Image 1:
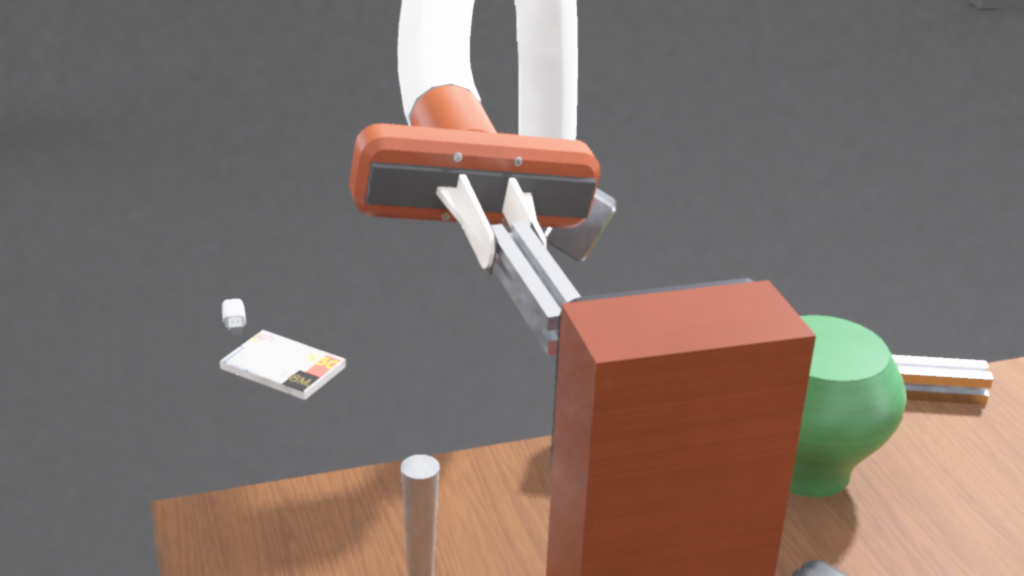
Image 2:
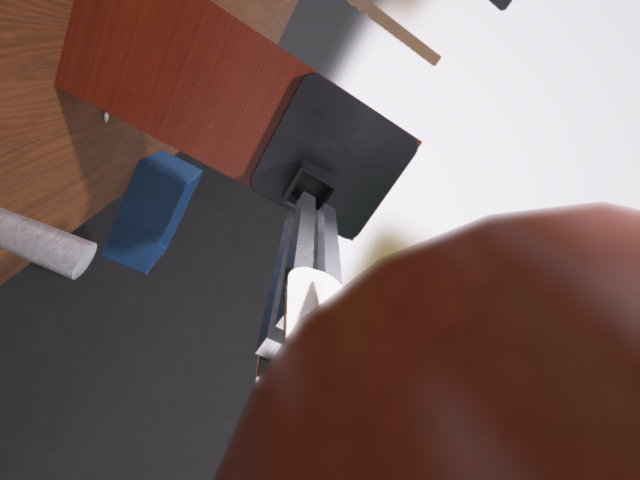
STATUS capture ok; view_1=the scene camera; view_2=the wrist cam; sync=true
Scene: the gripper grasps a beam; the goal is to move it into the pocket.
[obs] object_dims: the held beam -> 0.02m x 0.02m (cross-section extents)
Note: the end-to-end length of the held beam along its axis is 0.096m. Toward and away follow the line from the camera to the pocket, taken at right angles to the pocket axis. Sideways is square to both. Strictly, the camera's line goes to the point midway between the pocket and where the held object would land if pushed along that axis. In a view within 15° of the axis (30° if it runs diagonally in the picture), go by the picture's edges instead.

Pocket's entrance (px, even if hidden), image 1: (590, 369)
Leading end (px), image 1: (569, 332)
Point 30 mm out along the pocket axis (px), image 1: (569, 333)
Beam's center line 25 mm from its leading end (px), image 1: (551, 306)
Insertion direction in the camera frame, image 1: [0.26, 0.49, -0.83]
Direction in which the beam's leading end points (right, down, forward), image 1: [0.30, 0.46, -0.84]
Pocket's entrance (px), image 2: (309, 195)
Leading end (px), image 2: (310, 214)
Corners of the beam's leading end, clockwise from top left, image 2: (303, 190), (335, 209), (315, 236), (285, 219)
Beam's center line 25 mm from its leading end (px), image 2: (308, 235)
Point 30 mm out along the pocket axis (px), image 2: (310, 214)
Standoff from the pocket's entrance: 0.0305 m
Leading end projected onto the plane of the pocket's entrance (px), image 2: (309, 195)
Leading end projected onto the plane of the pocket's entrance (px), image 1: (590, 369)

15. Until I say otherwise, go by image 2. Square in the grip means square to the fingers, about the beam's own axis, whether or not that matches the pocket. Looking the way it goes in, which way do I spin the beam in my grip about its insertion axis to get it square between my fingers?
Counterclockwise

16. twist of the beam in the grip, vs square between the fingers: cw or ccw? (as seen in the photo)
cw

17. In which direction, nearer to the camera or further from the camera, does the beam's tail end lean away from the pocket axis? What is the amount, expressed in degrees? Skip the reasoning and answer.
1° further

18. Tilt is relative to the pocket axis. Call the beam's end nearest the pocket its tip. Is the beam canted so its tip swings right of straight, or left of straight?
Right
